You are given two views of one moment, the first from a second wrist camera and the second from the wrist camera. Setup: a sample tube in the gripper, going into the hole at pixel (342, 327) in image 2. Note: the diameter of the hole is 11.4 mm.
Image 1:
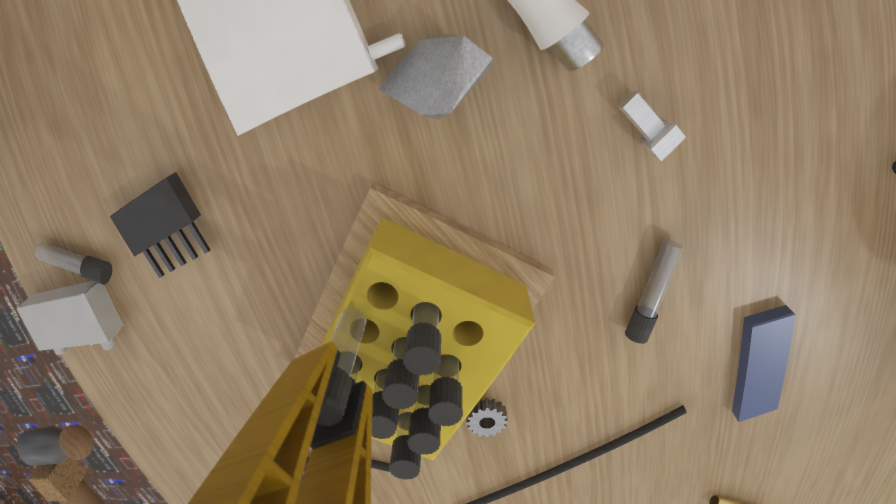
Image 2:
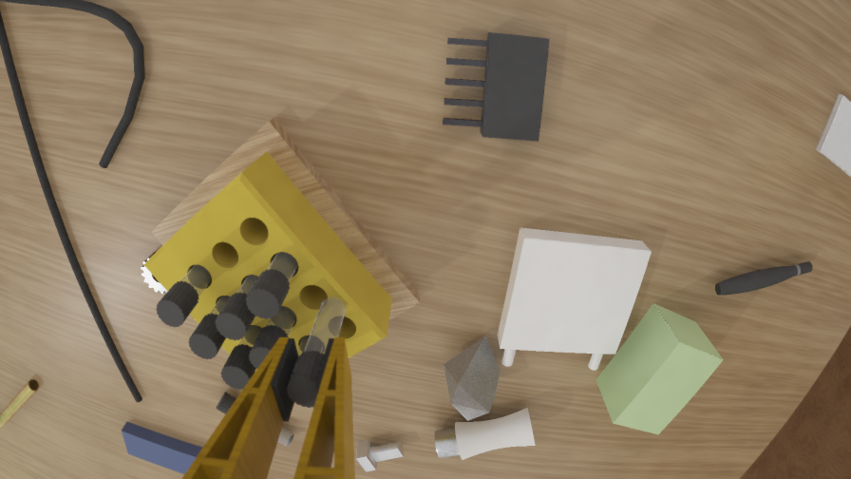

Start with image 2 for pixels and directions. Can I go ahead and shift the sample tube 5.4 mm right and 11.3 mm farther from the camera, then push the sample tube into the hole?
Yes. It's already straight, so go ahead.
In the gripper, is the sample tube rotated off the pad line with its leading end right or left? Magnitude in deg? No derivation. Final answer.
0°
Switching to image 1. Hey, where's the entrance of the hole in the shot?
(382, 296)
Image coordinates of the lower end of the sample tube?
(353, 317)
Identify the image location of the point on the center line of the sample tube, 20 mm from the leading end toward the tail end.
(342, 351)
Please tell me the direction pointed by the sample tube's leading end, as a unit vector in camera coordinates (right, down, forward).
[0.03, -0.43, 0.90]
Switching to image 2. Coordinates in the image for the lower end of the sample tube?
(333, 307)
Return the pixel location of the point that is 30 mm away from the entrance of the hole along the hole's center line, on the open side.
(328, 377)
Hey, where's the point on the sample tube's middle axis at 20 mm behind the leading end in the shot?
(323, 337)
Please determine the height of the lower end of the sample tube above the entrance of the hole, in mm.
3.9
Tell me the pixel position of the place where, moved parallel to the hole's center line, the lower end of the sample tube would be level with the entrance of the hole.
(335, 301)
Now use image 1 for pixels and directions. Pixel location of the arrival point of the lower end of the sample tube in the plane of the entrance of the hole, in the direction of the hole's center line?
(355, 312)
